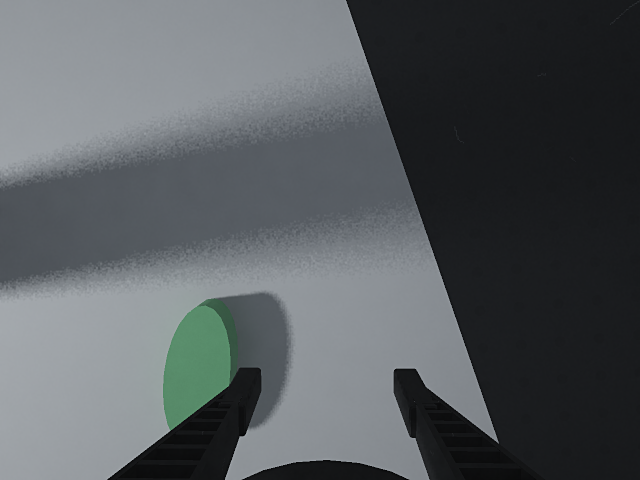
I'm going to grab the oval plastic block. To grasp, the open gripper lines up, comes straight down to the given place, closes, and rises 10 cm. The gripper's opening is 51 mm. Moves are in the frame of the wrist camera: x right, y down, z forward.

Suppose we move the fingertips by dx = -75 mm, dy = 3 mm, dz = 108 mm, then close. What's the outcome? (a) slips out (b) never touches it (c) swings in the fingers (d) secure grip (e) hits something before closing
d

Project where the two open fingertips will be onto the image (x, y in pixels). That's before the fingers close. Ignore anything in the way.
(168, 329) and (247, 330)

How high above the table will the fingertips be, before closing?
8 mm
